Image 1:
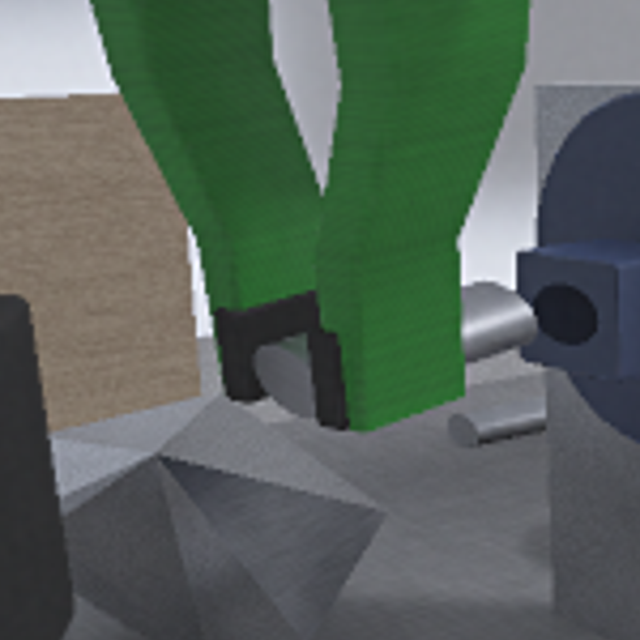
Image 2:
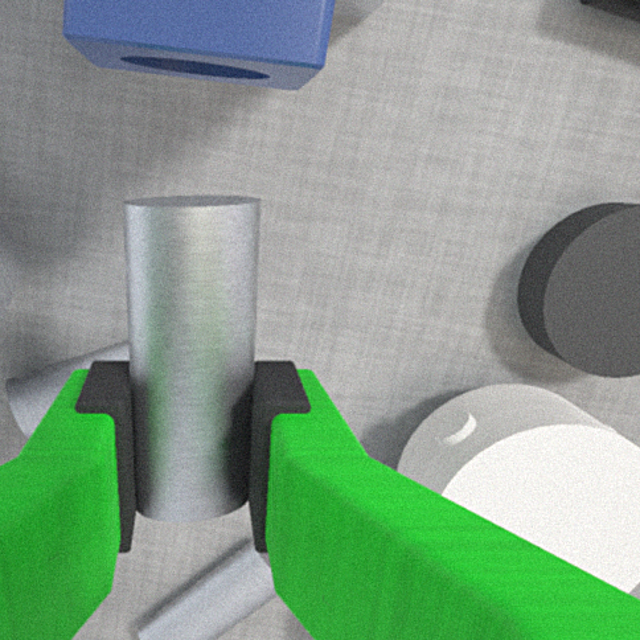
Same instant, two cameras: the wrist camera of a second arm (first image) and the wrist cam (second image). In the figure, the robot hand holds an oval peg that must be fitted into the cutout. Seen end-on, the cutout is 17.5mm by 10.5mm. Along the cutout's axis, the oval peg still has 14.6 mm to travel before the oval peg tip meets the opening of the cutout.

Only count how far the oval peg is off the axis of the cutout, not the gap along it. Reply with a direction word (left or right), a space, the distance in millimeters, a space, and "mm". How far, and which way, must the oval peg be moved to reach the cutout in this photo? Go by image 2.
left 1 mm

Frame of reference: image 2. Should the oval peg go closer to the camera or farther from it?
Farther

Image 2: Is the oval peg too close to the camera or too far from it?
Too close

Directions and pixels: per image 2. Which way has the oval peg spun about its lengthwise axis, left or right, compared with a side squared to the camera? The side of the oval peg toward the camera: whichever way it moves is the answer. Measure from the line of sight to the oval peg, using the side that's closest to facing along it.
Right

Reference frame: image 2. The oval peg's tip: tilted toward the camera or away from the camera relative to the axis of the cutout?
Toward

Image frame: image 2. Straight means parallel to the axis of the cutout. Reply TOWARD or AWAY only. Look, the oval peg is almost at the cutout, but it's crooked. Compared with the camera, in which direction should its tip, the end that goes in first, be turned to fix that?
AWAY

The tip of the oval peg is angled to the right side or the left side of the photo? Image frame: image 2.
It is angled to the left side.

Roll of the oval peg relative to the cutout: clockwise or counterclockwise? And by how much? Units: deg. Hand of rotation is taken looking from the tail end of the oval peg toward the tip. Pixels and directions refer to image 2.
15° clockwise

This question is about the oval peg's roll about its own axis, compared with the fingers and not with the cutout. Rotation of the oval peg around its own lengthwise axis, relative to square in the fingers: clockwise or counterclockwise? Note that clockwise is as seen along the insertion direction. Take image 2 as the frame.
Clockwise

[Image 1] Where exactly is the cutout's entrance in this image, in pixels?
(564, 314)

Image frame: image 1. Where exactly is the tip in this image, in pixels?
(501, 312)

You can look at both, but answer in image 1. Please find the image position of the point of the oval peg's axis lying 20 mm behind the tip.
(407, 343)

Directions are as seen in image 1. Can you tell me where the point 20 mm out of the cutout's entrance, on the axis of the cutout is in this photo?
(469, 331)

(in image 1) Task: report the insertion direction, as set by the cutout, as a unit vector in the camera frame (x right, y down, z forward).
[0.77, -0.15, 0.62]

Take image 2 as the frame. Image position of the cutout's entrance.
(195, 68)

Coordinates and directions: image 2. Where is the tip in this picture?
(193, 200)

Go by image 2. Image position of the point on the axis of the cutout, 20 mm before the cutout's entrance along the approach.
(177, 243)

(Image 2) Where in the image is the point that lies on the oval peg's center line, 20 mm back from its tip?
(193, 357)

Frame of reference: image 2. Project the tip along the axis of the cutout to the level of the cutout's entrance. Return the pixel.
(207, 66)

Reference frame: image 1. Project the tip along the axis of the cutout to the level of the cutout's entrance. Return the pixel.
(569, 301)

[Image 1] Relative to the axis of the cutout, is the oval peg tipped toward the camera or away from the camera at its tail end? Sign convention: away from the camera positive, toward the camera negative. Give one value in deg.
-5

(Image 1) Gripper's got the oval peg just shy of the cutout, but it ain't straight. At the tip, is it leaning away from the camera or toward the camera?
Away
